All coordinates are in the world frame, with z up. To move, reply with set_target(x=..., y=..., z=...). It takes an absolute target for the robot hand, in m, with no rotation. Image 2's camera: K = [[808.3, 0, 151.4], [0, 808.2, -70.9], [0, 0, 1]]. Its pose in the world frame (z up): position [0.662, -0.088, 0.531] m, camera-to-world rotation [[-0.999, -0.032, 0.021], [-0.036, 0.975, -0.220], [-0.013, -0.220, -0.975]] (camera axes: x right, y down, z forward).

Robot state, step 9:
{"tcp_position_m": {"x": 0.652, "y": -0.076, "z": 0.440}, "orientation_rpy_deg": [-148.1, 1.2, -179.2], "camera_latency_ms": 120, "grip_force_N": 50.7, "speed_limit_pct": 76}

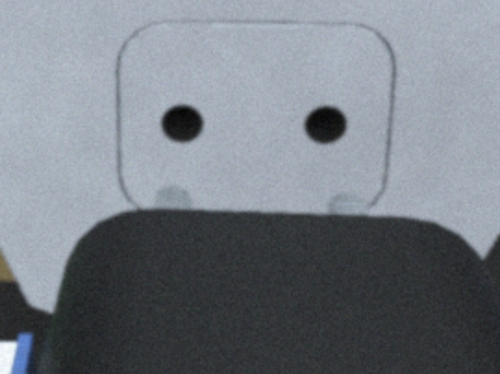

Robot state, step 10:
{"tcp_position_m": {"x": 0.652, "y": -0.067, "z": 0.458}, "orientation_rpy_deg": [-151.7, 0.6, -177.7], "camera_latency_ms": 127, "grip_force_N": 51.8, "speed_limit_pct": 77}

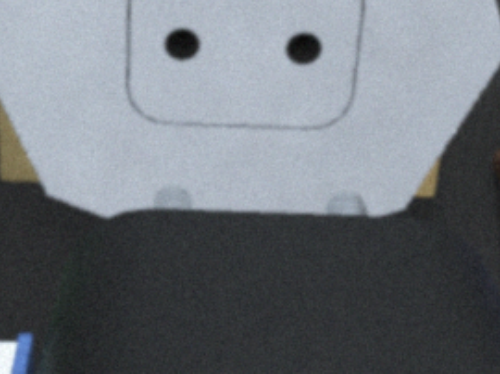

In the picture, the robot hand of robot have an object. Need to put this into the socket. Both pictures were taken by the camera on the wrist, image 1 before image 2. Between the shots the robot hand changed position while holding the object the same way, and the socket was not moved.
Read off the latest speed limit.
77%

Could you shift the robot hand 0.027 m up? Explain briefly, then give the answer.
Now at {"x": 0.652, "y": -0.067, "z": 0.458}
Move by {"x": 0.000, "y": 0.000, "z": 0.027}
x: 0.652 + 0.000 = 0.652
y: -0.067 + 0.000 = -0.067
z: 0.458 + 0.027 = 0.485
Answer: set_target(x=0.652, y=-0.067, z=0.485)
